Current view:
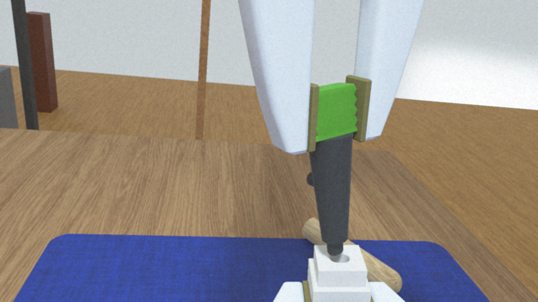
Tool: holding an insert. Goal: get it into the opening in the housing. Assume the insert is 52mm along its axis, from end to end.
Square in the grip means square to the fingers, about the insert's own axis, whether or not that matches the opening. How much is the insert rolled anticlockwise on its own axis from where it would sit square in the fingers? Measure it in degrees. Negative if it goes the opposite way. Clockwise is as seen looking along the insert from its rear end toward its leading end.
0

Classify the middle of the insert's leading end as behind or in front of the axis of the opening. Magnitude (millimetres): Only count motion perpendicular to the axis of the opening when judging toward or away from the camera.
0.4 mm in front

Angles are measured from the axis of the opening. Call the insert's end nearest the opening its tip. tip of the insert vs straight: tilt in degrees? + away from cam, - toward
-4°

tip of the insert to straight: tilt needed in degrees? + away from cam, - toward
+4°

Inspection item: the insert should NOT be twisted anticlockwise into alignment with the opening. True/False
True

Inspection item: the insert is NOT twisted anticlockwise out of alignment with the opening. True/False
False

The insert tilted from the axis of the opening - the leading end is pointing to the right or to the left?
Right

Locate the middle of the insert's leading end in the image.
(335, 252)

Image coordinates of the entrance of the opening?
(339, 257)

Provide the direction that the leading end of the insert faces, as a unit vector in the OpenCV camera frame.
[0.09, 0.95, 0.30]

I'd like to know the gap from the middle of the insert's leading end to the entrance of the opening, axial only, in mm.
2.1

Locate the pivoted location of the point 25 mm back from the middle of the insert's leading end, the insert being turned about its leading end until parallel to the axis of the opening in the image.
(340, 180)

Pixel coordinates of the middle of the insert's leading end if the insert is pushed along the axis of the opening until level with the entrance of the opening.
(335, 257)

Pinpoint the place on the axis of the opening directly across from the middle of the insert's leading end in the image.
(340, 252)
